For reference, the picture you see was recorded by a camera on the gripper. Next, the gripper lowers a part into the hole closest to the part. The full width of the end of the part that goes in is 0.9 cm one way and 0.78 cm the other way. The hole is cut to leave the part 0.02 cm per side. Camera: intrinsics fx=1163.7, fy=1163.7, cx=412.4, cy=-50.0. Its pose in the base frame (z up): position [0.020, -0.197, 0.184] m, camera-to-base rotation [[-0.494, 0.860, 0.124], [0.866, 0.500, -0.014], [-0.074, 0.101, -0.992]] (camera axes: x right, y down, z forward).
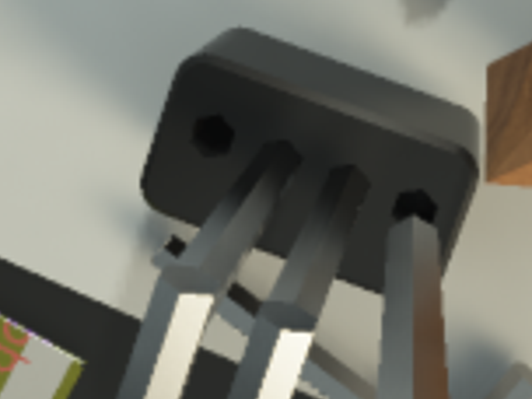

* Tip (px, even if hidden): (412, 242)
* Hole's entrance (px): (414, 210)
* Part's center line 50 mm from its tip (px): (412, 381)
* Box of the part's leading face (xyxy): [391, 219, 434, 264]
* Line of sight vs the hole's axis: 19°
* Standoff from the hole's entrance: 42 mm
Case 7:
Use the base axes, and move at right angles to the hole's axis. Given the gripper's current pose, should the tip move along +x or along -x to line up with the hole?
+x
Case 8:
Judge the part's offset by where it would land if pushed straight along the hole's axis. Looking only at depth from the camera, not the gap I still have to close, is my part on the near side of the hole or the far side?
It's on the near side.
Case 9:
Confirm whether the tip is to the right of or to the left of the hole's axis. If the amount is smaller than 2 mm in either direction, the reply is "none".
none
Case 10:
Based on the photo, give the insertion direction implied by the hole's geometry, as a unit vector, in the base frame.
[0.00, 0.00, -1.00]
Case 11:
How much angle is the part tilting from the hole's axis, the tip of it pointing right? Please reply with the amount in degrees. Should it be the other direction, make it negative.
-4
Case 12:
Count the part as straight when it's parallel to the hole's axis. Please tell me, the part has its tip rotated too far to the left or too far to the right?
Too far to the left.
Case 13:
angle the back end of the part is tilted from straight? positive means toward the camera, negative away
+3°
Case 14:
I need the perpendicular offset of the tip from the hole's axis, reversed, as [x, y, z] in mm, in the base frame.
[9.0, 2.0, 0.0]
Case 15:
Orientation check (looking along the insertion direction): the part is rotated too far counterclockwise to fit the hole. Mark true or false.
True
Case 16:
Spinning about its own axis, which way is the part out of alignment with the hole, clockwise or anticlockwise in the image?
It's out anticlockwise.
